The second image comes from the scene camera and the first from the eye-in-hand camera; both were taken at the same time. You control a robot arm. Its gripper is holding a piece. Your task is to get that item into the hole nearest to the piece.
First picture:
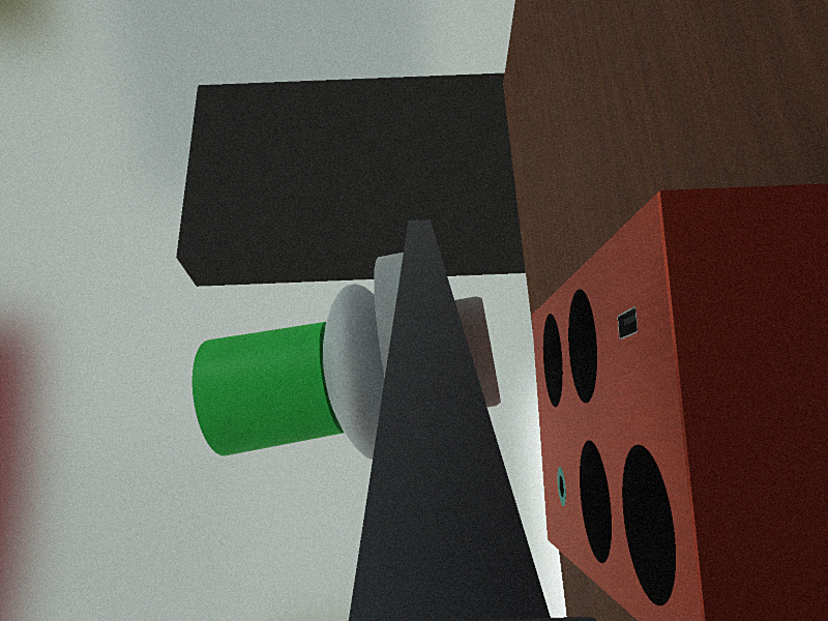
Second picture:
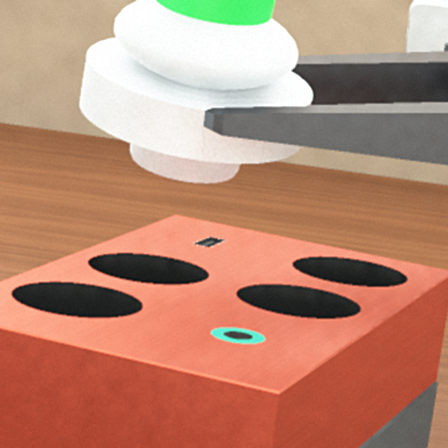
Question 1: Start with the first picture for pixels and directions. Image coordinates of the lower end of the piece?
(491, 349)
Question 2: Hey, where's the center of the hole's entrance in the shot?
(581, 345)
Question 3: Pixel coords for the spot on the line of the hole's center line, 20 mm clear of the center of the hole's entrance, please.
(509, 348)
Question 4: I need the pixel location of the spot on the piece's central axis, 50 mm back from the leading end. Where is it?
(305, 382)
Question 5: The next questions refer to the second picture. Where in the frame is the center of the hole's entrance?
(148, 268)
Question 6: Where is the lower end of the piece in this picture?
(183, 162)
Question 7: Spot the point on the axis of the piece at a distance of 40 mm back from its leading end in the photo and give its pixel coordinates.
(211, 12)
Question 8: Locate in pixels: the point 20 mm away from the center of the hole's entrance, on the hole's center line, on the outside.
(157, 192)
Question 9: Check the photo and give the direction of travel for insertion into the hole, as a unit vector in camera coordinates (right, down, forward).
[-0.11, 0.95, 0.31]
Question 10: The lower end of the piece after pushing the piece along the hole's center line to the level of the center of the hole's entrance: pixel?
(172, 261)
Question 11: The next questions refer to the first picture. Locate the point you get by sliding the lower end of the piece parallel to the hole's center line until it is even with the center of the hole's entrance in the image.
(593, 345)
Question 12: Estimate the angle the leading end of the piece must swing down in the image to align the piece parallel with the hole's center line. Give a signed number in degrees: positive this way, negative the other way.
8
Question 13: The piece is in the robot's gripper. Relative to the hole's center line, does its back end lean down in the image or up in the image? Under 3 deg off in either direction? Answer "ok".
down
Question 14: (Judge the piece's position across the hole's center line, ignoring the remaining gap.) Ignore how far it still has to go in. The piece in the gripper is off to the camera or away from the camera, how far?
To the camera, 12.3 mm.
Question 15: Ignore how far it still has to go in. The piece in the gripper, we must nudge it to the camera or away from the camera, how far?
Away from the camera, 12.3 mm.
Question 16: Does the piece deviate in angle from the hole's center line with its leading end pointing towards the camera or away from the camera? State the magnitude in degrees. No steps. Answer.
towards, 6 deg
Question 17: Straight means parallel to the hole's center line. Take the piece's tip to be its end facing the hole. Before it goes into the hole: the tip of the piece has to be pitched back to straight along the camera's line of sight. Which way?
Away from the lens
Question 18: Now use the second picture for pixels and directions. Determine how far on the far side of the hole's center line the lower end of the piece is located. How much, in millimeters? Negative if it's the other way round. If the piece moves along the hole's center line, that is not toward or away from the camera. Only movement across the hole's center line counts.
10.7
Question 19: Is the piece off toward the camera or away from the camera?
away from the camera
